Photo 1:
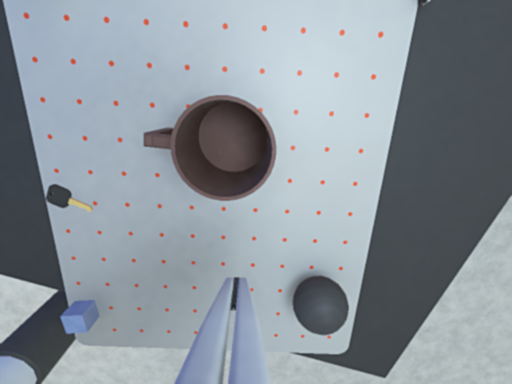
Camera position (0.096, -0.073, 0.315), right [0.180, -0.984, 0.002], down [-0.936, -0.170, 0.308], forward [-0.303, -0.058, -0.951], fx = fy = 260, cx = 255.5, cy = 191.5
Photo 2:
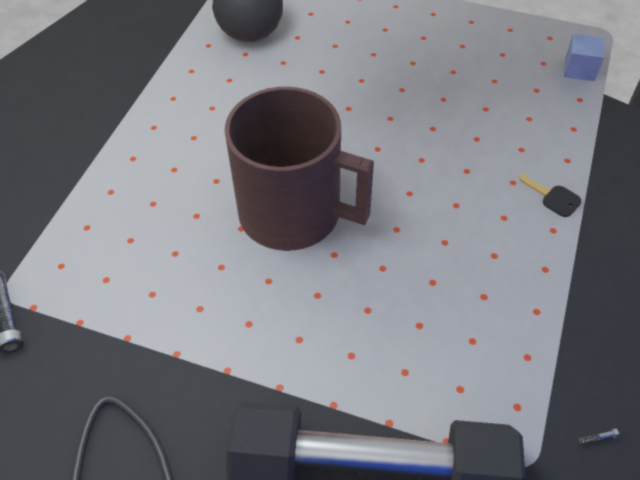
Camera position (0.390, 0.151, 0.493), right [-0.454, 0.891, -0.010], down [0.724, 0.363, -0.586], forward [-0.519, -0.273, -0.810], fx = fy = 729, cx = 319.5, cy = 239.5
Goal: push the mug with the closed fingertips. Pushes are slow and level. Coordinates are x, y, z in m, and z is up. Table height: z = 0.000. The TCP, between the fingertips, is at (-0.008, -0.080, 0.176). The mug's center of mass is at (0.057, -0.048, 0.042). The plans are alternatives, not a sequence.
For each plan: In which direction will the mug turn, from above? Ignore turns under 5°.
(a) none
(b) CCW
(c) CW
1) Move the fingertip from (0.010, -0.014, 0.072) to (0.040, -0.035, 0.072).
a
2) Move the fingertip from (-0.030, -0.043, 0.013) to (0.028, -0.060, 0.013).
b
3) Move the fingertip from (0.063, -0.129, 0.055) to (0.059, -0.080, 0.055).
a
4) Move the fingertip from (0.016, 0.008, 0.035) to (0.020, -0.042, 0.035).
b
